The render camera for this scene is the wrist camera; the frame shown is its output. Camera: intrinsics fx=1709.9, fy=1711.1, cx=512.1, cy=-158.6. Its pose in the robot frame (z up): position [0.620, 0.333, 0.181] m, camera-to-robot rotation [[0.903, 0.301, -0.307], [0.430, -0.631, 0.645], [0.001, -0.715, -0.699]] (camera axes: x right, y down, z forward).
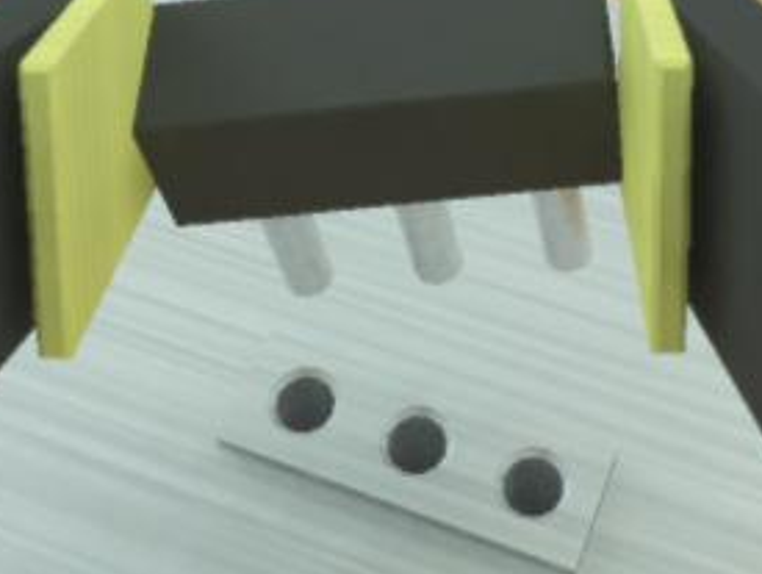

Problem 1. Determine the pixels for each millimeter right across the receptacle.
10.4

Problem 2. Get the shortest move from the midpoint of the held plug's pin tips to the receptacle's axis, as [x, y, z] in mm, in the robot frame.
[0.8, -7.4, 0.0]

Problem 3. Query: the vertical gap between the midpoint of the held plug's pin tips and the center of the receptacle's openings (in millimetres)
20.6 mm

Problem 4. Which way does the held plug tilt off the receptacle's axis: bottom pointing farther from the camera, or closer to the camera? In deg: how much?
Closer, 1.0°

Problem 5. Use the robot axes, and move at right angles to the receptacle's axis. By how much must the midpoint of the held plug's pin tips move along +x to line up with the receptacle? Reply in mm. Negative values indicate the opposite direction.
0.8

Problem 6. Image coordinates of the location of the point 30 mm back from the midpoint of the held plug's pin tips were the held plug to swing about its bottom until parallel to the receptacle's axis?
(426, 56)

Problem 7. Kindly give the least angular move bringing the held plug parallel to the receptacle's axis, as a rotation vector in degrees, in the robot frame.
[-3, 7, 0]

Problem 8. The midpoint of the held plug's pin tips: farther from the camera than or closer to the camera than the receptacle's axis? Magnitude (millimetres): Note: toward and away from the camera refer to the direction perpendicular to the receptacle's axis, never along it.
Farther, 6.8 mm

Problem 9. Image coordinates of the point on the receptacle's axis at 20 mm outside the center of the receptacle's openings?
(408, 335)

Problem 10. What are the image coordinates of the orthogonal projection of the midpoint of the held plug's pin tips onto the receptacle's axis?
(407, 332)

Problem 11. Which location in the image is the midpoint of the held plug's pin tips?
(438, 262)

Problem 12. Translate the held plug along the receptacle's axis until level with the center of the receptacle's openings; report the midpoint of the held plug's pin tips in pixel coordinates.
(444, 374)

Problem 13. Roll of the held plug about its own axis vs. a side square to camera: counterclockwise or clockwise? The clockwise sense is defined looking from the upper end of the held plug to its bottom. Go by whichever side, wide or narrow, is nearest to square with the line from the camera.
Clockwise

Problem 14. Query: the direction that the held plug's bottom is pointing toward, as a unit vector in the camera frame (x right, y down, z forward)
[0.13, 0.71, 0.69]

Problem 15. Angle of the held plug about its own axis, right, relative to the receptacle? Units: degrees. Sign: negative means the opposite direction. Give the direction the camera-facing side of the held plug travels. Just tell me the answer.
21.9

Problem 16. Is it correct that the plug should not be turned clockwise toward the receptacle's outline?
No

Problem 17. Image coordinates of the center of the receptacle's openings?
(416, 441)
